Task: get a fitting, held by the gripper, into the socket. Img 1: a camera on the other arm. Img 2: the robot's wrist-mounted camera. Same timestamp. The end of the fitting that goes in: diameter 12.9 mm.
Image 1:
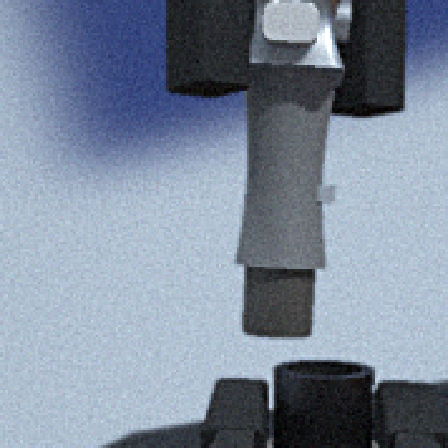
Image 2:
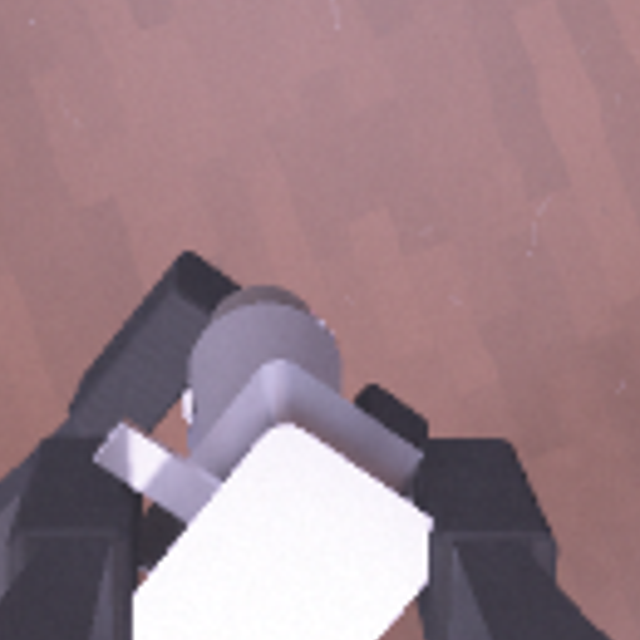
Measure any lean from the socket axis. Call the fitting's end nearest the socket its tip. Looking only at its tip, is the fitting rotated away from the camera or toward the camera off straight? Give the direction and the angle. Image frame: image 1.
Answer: Toward the camera, 2°

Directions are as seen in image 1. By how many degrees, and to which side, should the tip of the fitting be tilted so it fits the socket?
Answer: 2° to the right

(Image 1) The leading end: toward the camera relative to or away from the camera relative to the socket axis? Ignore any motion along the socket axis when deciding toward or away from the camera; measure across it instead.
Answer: away

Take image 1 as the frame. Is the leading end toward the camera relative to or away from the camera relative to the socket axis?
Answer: away
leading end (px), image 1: (276, 334)
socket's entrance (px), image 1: (324, 368)
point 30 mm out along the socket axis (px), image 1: (327, 188)
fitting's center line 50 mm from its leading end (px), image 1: (291, 48)
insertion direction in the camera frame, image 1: [-0.02, 0.99, 0.16]
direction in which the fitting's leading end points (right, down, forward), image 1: [-0.05, 0.99, 0.13]
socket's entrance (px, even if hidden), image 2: (259, 440)
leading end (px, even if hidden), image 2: (262, 337)
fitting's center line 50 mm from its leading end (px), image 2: (277, 532)
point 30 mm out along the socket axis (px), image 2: (253, 556)
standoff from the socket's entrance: 4.0 mm
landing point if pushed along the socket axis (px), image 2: (263, 325)
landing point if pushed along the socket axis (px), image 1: (276, 355)
